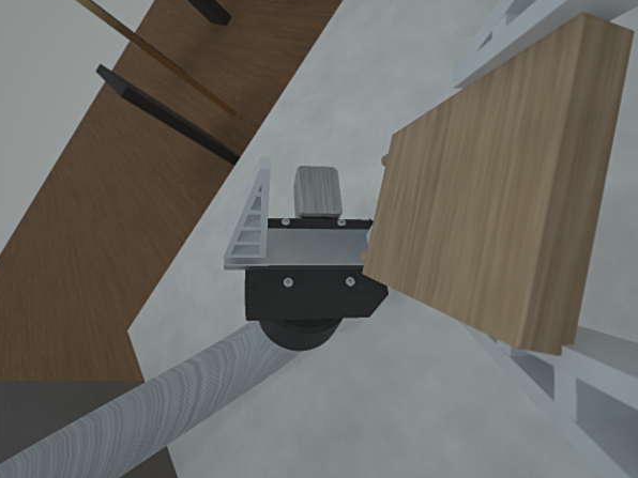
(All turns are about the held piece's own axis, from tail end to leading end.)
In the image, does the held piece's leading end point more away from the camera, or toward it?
Away

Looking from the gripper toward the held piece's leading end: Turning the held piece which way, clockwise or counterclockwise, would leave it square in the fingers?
Counterclockwise

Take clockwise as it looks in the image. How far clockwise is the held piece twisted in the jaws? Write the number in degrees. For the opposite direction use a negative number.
14

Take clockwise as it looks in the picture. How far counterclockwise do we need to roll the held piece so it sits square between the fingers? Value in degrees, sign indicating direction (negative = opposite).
14
